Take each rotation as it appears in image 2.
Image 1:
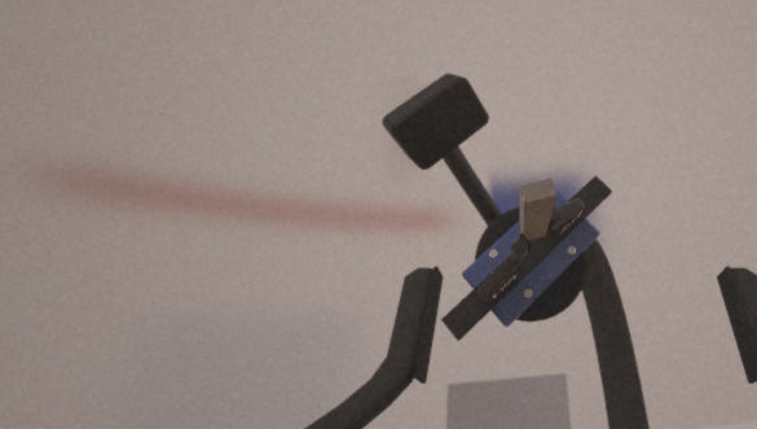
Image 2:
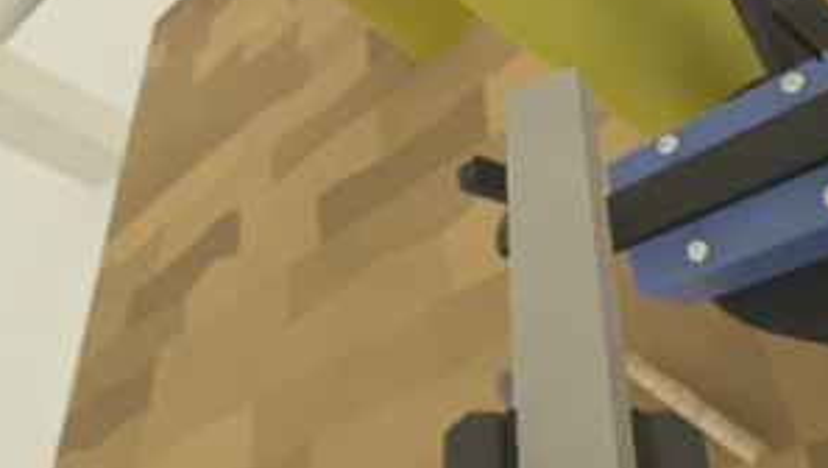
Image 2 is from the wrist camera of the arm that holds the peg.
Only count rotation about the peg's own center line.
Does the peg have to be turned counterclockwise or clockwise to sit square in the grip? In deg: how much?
Clockwise, 28.2°
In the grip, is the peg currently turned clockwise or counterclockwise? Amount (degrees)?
Counterclockwise, 28.2°
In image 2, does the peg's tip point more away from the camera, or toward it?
Away
